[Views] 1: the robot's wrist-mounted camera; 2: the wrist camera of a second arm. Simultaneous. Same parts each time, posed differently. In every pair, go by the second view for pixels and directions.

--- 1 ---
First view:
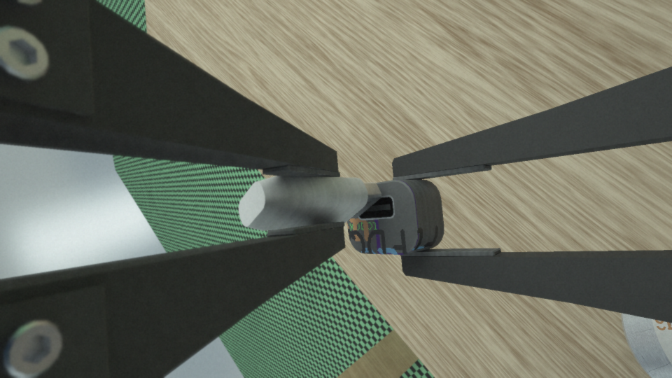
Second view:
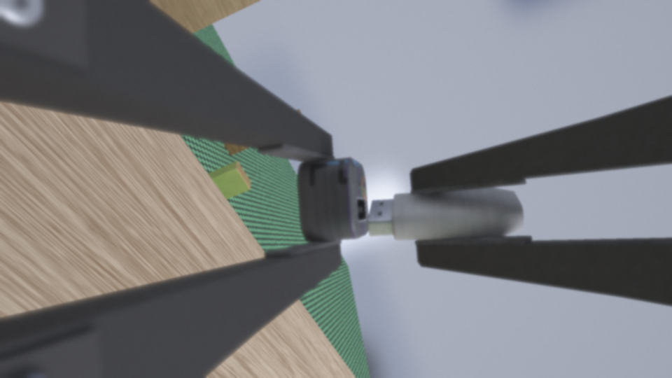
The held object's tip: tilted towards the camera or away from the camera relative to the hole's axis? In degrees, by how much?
0°
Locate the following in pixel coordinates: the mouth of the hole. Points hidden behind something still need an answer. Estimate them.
(361, 209)
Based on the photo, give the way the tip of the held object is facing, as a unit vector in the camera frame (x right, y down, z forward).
[-0.97, 0.06, 0.22]
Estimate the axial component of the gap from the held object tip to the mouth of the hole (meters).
0.002

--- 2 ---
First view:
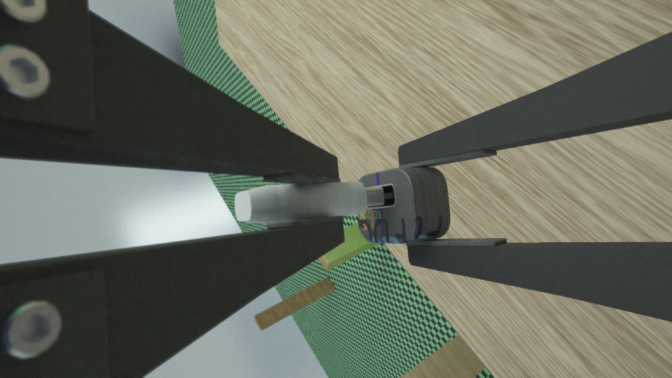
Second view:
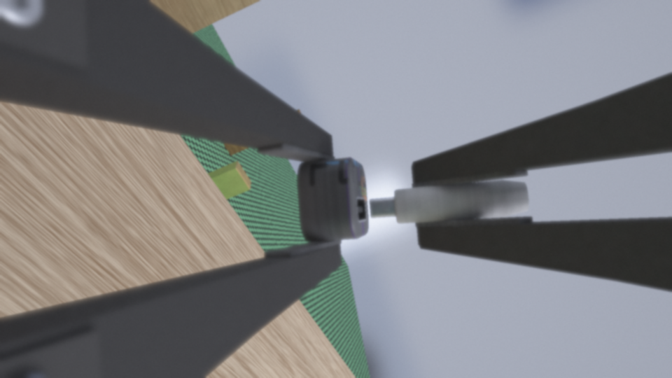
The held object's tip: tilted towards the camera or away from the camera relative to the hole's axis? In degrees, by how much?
0°
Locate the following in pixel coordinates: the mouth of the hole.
(361, 209)
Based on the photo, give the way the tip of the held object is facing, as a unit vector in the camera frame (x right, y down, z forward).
[-0.97, 0.09, 0.22]
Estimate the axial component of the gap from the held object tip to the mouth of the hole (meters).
0.004
